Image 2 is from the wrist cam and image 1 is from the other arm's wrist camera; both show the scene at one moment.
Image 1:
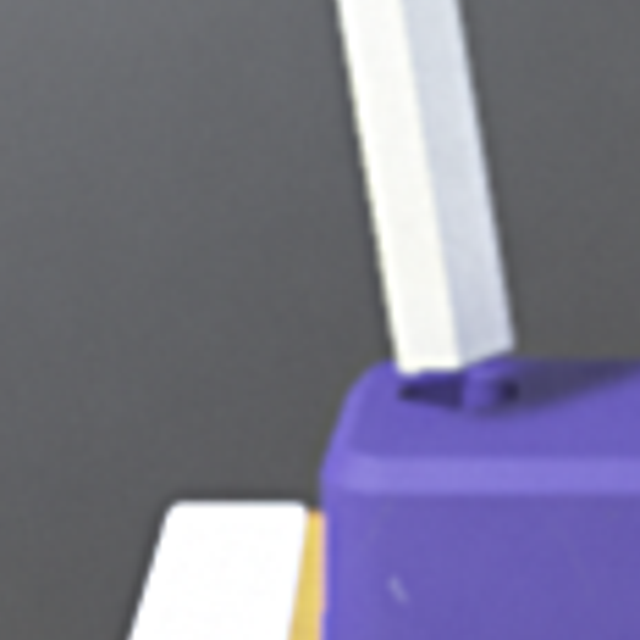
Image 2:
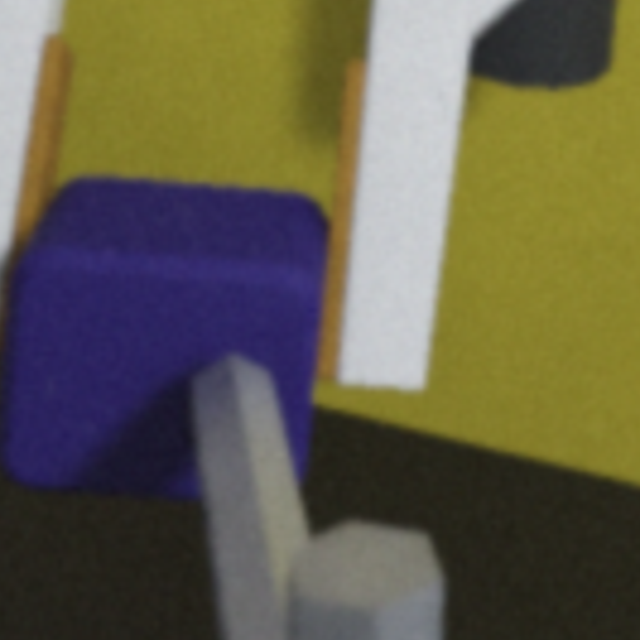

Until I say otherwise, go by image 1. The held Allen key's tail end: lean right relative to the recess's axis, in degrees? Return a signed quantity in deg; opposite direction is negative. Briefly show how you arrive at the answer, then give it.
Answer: Tip at (457, 355)
10 mm back along its center line: (430, 193)
If it were straight, that would be at (458, 189)
The difference has a component of 27.5 px left
At about 15.98 px/mm, that's 27.5 / 15.98 = 1.7 mm
Its tail end leans asin(1.7 / 10) = 10° that way, so its tip points right
Answer: -10

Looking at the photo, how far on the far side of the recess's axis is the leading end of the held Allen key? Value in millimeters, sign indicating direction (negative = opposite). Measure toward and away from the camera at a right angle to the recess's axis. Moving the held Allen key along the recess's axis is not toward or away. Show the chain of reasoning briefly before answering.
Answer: Image 1: tip at (457, 355), recess at (461, 388)
Image 2: tip at (229, 394), recess at (227, 426)
Let g be the gap along the axis, d the offset away from image 1's camera, and s the offset to the right in image 1
s ≈ -0.3 mm
In image 1 it looks 1.9 mm out along the axis: 0.96 g + 0.27 d = 1.9
In image 2 it looks -2.7 mm out along the axis: 0.47 g + 0.88 d + 0.12 s = -2.7
Solving: g = 3.3 mm, d = -4.8 mm
Answer: -4.8

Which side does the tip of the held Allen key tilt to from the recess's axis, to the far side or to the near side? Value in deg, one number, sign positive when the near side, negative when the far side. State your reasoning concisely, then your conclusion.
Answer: If it were straight, the held Allen key would be seen about 75° from end-on
It's seen about 74° from end-on
Its tail end leans 75 - 74 = 1° to the near side, so its tip points to the far side
Answer: -1

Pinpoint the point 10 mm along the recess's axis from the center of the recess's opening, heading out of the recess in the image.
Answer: (462, 227)

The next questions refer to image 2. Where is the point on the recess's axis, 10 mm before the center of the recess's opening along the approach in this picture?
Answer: (217, 483)

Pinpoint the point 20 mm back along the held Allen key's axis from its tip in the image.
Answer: (250, 506)

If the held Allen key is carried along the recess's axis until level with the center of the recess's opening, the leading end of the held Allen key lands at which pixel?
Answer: (233, 377)

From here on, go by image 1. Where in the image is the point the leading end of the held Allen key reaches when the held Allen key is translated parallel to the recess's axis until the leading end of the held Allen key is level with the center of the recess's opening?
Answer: (456, 410)
